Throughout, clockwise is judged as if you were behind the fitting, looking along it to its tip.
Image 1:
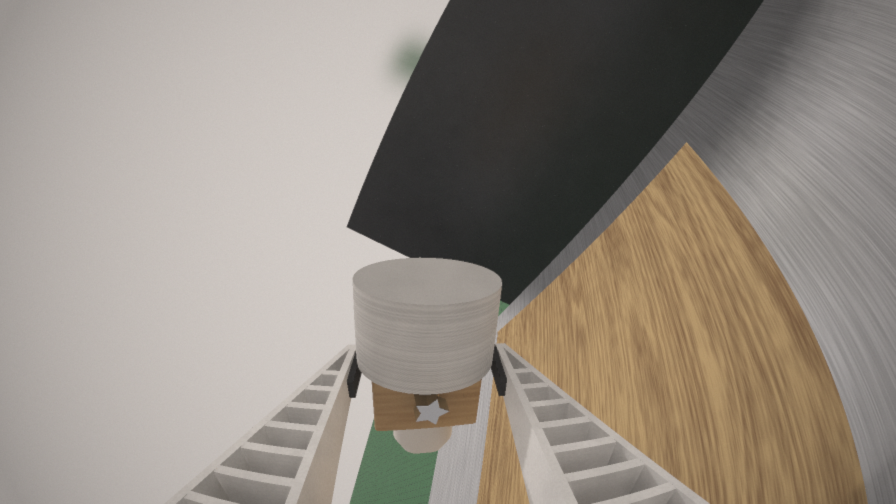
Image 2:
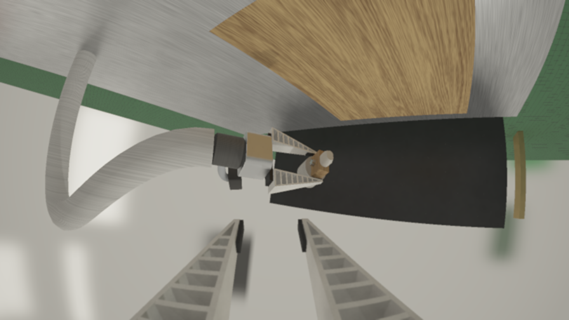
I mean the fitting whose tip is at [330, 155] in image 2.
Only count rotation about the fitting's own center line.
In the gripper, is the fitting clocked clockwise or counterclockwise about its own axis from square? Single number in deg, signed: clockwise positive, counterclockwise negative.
-8

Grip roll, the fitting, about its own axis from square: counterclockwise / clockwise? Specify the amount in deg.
counterclockwise, 8°

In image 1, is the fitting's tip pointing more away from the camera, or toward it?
away
